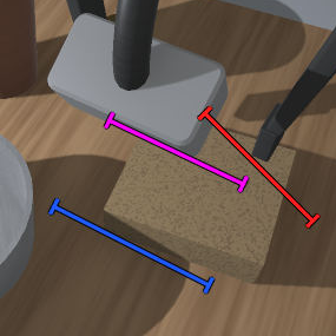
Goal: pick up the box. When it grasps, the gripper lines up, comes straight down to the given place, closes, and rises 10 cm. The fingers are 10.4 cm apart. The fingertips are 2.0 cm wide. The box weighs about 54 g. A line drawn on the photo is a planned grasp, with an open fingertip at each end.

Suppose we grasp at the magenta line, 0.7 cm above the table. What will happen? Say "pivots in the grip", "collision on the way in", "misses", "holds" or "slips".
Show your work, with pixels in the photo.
Open fingertips: (109, 120) and (243, 184)
Way in: a finger hits the box at (244, 180).
Answer: collision on the way in
